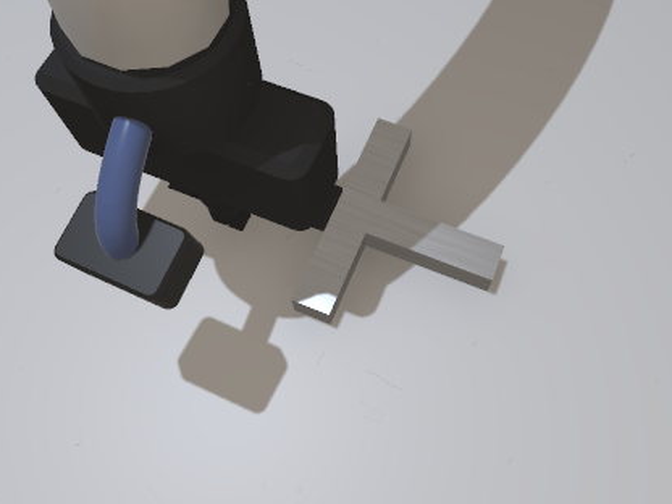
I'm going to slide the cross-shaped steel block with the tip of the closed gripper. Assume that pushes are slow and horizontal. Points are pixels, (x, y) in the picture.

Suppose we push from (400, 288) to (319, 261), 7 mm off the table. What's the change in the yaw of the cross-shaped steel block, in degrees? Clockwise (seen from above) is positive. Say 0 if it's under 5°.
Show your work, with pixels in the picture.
In the picture, it goes mostly left.
The center of mass is at (355, 216).
The push's line passes below the center of mass.
Pushing left, below the center of mass, turns it clockwise.
Answer: 20
